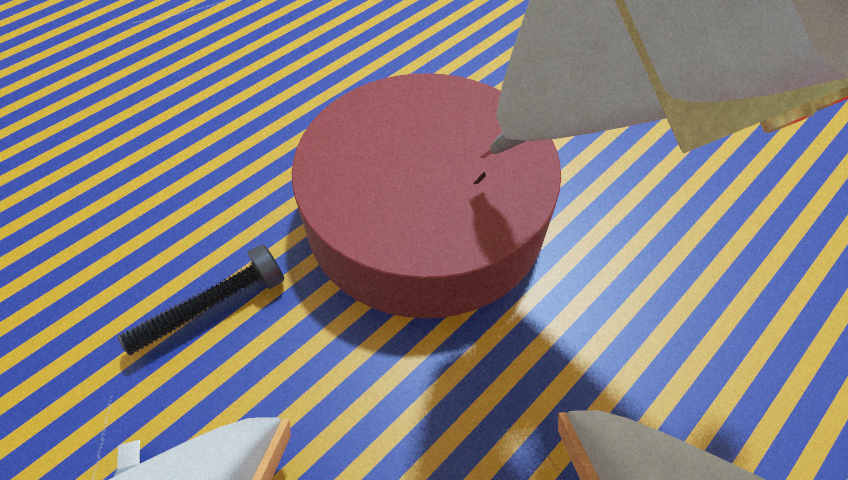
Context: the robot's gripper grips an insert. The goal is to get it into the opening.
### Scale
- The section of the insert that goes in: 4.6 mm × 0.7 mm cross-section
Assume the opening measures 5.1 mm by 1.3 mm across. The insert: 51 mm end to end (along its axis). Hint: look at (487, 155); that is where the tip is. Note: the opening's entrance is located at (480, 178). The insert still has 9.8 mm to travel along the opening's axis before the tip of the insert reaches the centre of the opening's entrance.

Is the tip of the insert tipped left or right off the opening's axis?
left
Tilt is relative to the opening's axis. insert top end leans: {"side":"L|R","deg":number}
{"side":"R","deg":26}
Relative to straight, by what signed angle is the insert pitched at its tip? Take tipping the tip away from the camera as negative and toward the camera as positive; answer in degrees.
-17°
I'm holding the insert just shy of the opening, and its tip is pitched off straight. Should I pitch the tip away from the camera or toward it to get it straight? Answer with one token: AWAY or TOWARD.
TOWARD
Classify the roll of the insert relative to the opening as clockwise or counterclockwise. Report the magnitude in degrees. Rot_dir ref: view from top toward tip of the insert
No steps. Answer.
clockwise, 18°
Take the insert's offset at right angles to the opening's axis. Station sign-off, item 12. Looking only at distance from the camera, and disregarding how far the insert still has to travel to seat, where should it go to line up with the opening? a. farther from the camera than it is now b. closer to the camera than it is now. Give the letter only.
a
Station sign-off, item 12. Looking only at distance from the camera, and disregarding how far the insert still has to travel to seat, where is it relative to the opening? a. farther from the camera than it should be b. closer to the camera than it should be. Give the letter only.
b
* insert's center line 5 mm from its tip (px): (497, 148)
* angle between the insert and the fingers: 0°
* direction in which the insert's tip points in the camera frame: [-0.39, 0.19, 0.90]
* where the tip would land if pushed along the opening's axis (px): (483, 181)
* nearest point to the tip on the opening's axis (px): (484, 152)
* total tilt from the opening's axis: 31°
